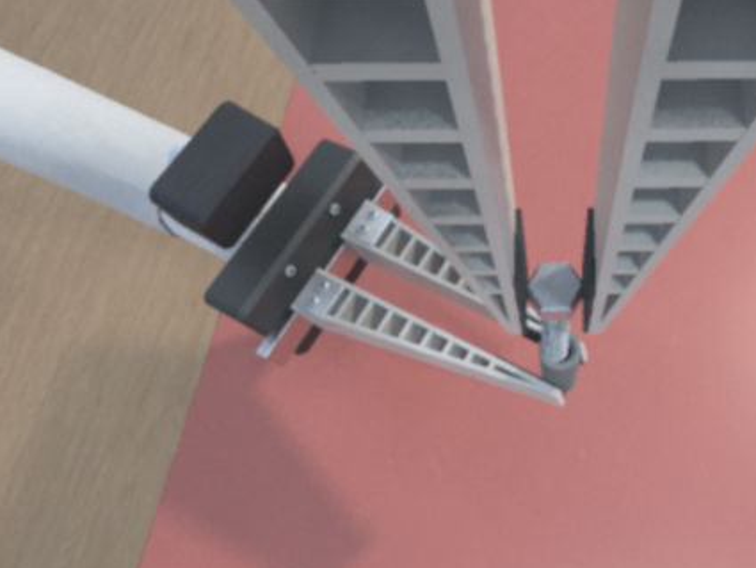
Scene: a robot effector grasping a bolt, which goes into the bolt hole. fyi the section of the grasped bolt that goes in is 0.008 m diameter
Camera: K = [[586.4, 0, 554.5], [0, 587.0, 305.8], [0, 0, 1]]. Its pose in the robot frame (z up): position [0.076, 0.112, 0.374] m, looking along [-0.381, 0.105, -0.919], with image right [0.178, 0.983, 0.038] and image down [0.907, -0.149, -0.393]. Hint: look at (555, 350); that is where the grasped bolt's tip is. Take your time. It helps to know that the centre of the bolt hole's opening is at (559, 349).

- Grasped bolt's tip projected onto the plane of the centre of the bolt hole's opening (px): (555, 363)

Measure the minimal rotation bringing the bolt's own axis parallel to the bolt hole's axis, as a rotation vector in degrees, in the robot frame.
[0, 2, 0]
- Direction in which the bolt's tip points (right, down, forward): [0.00, 0.34, 0.94]
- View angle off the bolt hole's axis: 14°

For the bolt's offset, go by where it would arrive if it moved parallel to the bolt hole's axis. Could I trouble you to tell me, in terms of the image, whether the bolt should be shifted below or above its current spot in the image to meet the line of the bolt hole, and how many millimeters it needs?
Above, 5 mm
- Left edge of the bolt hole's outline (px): (547, 349)

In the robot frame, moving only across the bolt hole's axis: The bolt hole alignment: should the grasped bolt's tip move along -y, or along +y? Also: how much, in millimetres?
+y, 2 mm

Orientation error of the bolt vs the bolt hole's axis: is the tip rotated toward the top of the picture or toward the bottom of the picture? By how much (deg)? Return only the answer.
Down, 2°

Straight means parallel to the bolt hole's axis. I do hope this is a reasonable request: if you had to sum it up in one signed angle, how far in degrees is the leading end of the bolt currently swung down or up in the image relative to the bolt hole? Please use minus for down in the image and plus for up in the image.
-2°
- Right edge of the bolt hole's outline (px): (572, 349)

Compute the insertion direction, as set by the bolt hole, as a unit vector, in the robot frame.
[-0.08, 0.06, -1.00]

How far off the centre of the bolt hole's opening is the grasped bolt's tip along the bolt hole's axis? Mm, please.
Hard to tell when looking along the axis: about 8 to 30 mm. A look from the side would help.
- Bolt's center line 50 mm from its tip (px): (555, 294)
